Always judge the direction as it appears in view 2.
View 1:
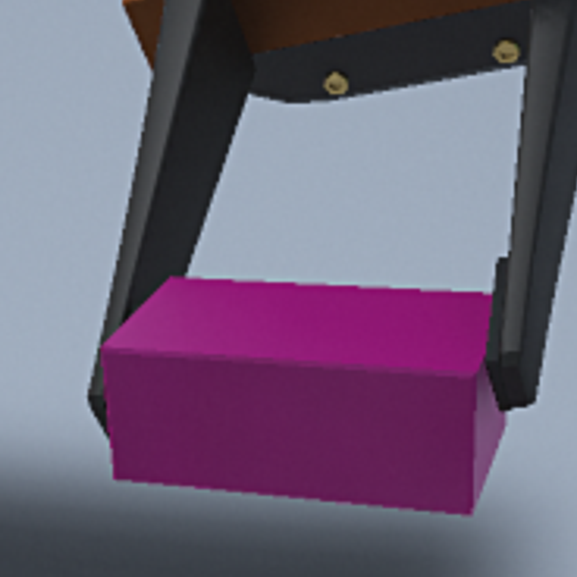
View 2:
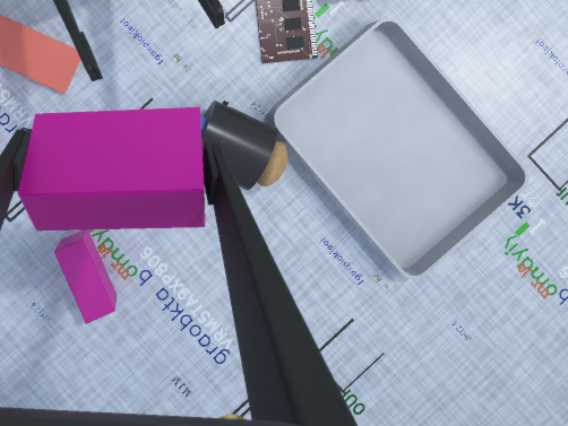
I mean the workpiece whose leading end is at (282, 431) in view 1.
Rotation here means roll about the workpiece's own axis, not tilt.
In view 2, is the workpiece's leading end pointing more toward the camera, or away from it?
away
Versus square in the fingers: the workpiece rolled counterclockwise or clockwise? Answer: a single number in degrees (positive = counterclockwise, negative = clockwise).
10
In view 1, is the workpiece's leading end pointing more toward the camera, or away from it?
toward
